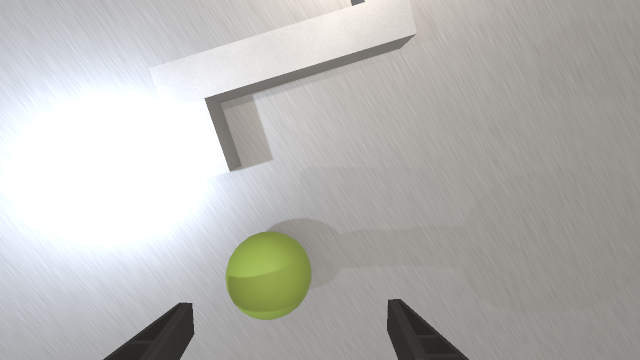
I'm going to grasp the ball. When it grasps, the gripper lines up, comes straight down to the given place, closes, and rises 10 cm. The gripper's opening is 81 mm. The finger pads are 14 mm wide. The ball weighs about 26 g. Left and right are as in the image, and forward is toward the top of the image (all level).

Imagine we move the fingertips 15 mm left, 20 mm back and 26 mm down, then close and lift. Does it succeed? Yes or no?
No

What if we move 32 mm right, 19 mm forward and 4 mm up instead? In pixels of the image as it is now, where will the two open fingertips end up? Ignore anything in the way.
(269, 279) and (470, 276)

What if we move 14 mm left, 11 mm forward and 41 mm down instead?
(194, 254) and (344, 252)

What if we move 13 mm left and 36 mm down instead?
(194, 278) and (347, 276)

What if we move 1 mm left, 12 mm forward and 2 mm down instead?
(191, 289) and (384, 286)

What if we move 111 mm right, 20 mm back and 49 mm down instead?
(415, 297) and (549, 295)

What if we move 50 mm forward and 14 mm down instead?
(198, 194) and (382, 193)
